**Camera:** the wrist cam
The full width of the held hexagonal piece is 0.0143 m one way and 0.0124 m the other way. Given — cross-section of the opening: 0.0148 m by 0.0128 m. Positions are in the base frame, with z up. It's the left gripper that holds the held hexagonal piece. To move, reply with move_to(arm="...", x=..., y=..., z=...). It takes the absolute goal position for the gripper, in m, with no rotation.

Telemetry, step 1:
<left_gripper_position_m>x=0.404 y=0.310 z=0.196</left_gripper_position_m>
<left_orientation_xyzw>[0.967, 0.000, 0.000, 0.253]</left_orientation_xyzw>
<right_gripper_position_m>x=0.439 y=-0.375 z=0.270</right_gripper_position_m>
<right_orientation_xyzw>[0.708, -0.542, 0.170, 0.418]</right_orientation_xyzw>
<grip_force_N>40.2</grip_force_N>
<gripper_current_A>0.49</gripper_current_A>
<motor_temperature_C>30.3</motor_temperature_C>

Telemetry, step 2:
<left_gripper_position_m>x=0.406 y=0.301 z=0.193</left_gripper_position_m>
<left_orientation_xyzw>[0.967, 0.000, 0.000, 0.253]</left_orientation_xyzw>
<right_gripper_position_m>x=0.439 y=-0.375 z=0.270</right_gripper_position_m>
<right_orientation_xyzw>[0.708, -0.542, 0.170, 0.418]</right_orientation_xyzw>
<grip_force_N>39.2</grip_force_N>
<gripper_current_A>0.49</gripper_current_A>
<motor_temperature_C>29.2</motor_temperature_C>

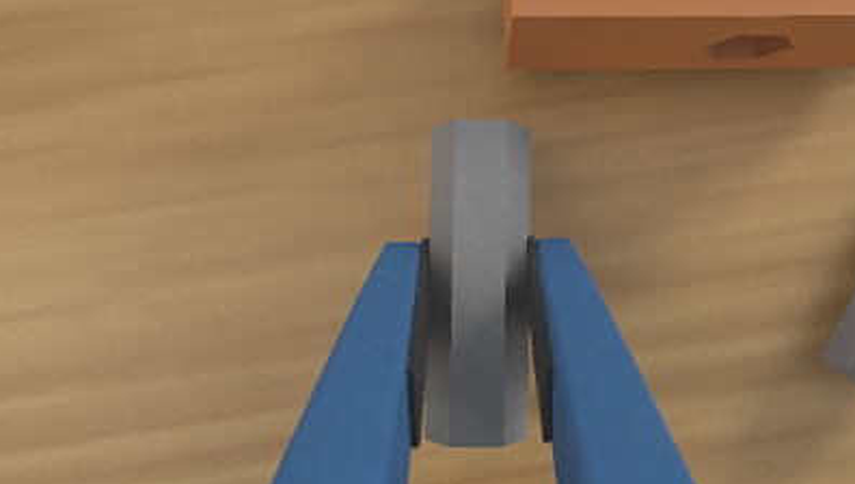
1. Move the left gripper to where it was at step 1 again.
move_to(arm="left", x=0.404, y=0.310, z=0.196)
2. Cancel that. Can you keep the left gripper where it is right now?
move_to(arm="left", x=0.406, y=0.301, z=0.193)
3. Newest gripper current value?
0.49 A
